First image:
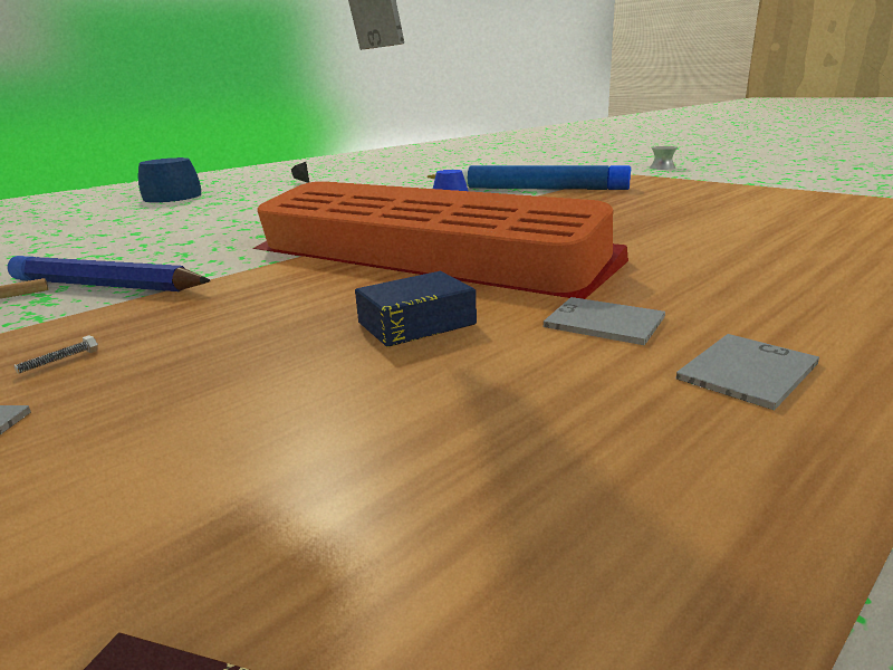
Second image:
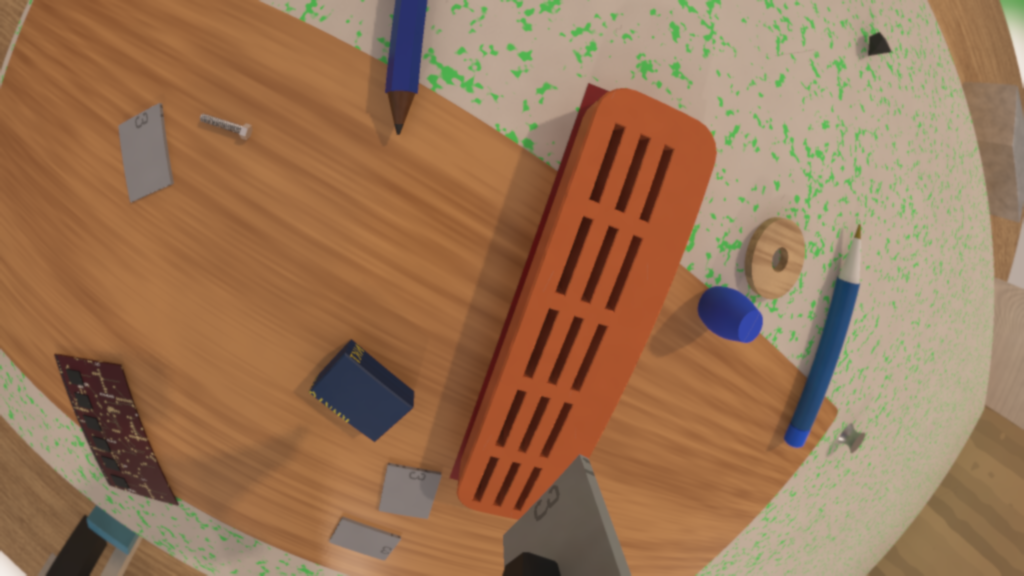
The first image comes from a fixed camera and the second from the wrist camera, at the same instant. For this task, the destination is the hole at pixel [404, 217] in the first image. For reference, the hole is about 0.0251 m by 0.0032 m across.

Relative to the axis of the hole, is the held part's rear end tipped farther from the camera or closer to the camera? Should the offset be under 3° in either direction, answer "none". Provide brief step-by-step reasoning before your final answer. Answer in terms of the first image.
If it were straight, the held part would be seen about 85° from end-on
It's seen about 87° from end-on
Its rear end leans 87 - 85 = 2° farther from the camera, so its leading end points closer to the camera
=> none
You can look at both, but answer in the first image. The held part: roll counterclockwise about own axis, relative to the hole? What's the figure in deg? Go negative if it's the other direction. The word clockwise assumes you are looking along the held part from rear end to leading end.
-16
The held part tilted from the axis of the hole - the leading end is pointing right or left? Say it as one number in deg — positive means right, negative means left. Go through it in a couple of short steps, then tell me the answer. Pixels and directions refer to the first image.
Leading end at [381, 46]
10 mm back along its center line: [374, 15]
If it were straight, that would be at [376, 14]
The difference has a component of 1.5 px left
At about 2.93 px/mm, that's 1.5 / 2.93 = 0.5 mm
Its rear end leans asin(0.5 / 10) = 3° that way, so its leading end points right
=> 3
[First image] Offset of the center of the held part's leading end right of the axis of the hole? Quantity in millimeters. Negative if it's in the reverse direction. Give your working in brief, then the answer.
Leading end at [381, 46], hole at [404, 217]
Gap along the axis ≈ 64.7 mm
Pushed straight in, it lands at [411, 221]
Its miss has a component of 6.9 px right
Scale that way ≈ 2.44 px/mm
Offset = 6.9 / 2.44 = 2.8 mm
=> 2.8
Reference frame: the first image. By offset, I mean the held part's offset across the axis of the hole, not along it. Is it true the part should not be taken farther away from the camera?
No
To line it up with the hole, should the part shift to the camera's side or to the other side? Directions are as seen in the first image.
the other side
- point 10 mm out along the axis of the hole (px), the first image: [400, 194]
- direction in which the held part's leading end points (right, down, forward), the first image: [0.18, 0.85, 0.49]
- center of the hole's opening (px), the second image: [540, 344]
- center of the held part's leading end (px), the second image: [543, 499]
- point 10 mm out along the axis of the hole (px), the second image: [543, 357]
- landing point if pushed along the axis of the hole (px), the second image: [525, 358]
